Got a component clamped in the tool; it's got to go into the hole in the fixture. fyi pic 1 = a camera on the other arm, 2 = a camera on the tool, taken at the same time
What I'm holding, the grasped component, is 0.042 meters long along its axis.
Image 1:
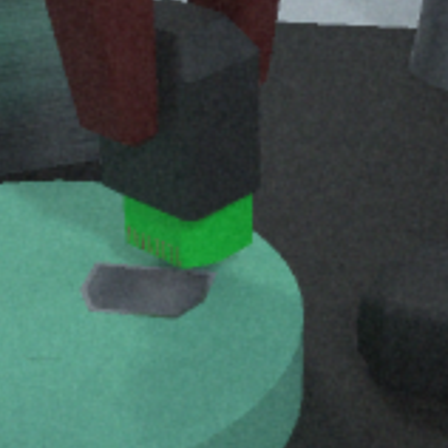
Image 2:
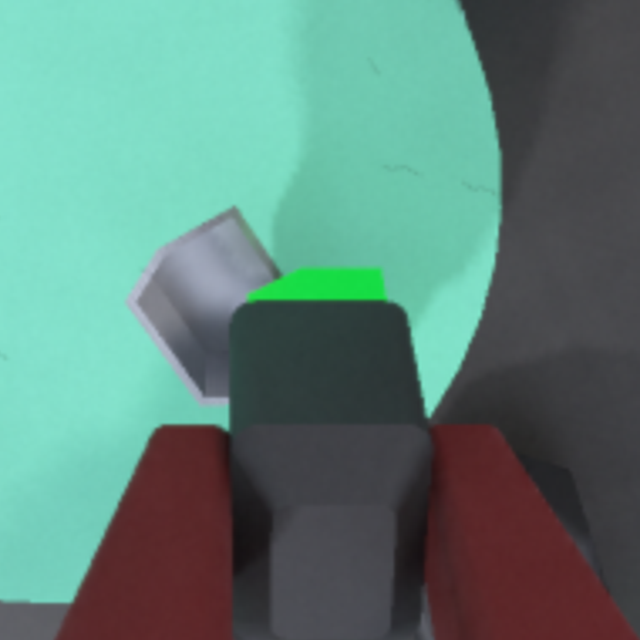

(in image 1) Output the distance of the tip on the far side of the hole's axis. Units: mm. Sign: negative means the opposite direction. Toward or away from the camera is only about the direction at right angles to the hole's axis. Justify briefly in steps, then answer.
Image 1: tip at (182, 241), hole at (143, 290)
Image 2: tip at (312, 352), hole at (225, 320)
Let g be the gap along the axis, d the offset away from image 1's camera, and s the offset to the right in image 1
s ≈ 7.3 mm
In image 1 it looks 8.3 mm out along the axis: 0.85 g + 0.52 d - 0.01 s = 8.3
In image 2 it looks 3.6 mm out along the axis: 0.47 g - 0.64 d + 0.61 s = 3.6
Solving: g = 6.2 mm, d = 5.9 mm
=> 5.9

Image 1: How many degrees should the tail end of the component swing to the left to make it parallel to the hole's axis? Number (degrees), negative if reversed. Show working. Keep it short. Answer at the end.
Tip at (182, 241)
30 mm back along its center line: (175, 84)
If it were straight, that would be at (176, 84)
The difference has a component of 1.3 px to the left
At about 6.02 px/mm, that's 1.3 / 6.02 = 0.2 mm
Its tail end leans asin(0.2 / 30) = 0° that way
=> 0

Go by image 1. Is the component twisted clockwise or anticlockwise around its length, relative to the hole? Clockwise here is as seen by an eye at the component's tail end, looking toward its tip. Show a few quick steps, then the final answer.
Across its tip, its midline runs from (154, 256) to (210, 226)
Matched to the hole, that would run from (173, 261) to (191, 222)
So it's rolled about 32° clockwise
=> Clockwise

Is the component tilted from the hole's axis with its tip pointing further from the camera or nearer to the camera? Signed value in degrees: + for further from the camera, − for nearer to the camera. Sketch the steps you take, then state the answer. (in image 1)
Tip at (182, 241)
30 mm back along its center line: (175, 84)
If it were straight, that would be at (176, 84)
The difference has a component of 0.5 px further from the camera
At about 2.44 px/mm, that's 0.5 / 2.44 = 0.2 mm
Its tail end leans asin(0.2 / 30) = 0° that way
=> 0

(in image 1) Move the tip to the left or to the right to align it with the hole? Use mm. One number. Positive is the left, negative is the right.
7.3

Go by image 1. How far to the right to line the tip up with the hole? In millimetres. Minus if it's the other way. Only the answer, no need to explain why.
-7.3
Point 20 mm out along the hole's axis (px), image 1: (138, 190)
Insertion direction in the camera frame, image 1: [0.10, 0.83, 0.55]
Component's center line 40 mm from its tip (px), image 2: (331, 560)
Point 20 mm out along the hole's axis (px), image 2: (226, 411)
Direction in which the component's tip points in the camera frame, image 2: [0.00, -0.50, 0.87]
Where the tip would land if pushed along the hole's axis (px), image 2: (309, 325)
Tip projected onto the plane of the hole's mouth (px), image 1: (184, 271)

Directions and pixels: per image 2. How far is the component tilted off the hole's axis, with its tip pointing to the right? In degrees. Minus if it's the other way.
0

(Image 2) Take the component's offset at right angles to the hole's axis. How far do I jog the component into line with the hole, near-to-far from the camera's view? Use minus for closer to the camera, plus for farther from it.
-1.2 mm

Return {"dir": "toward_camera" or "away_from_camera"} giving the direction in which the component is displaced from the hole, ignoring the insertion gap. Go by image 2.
{"dir": "away_from_camera"}
